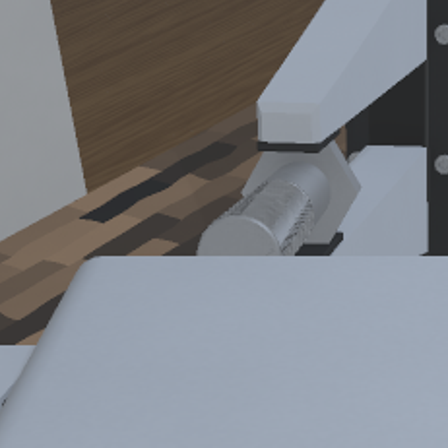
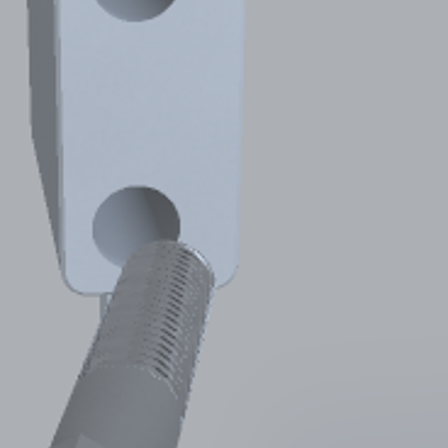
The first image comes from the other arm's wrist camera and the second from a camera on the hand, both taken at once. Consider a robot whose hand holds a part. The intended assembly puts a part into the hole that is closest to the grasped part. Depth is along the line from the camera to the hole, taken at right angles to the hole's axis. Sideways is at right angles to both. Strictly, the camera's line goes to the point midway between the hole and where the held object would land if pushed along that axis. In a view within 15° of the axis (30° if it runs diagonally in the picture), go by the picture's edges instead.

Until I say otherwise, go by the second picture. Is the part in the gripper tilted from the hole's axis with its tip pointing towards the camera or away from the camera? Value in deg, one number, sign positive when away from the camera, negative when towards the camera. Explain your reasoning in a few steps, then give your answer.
Tip at [167, 284]
30 mm back along its center line: [135, 382]
If it were straight, that would be at [206, 391]
The difference has a component of 27.4 px towards the camera
At about 8.47 px/mm, that's 27.4 / 8.47 = 3.2 mm
Its rear end leans asin(3.2 / 30) = 6° that way, so its tip points away from the camera
Answer: 6
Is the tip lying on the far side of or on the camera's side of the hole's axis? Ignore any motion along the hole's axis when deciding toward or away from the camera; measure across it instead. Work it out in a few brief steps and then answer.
The second picture: tip at [167, 284], hole at [136, 228]
The first picture: tip at [238, 257], hole at [174, 367]
Let g be the gap along the axis, d the offset away from the second picture's camera, and s the offset to the right in the second picture
s ≈ 1.4 mm
In the second picture it looks 7.6 mm out along the axis: 0.36 g + 0.93 d - 0.01 s = 7.6
In the first picture it looks 16.8 mm out along the axis: 0.52 g - 0.04 d + 0.85 s = 16.8
Solving: g = 29.8 mm, d = -3.3 mm
Answer: Camera's side
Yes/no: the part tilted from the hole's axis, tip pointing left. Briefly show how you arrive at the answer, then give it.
Tip at [167, 284]
30 mm back along its center line: [135, 382]
If it were straight, that would be at [206, 391]
The difference has a component of 63.8 px left
At about 9.51 px/mm, that's 63.8 / 9.51 = 6.7 mm
Its rear end leans asin(6.7 / 30) = 13° that way, so its tip points right
Answer: No
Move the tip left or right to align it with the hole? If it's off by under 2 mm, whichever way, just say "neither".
neither
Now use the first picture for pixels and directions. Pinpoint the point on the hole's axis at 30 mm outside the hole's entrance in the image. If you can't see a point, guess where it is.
[211, 258]
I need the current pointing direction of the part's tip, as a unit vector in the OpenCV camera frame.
[0.00, 0.22, -0.98]
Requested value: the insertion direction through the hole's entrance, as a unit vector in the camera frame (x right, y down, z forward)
[0.03, 0.45, -0.89]
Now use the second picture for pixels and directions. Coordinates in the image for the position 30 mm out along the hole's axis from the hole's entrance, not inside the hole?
[165, 313]
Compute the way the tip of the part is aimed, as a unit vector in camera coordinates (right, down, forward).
[0.08, -0.40, 0.91]
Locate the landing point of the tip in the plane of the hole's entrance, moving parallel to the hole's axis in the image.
[138, 202]
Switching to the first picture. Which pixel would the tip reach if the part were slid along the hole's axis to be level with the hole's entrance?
[206, 365]
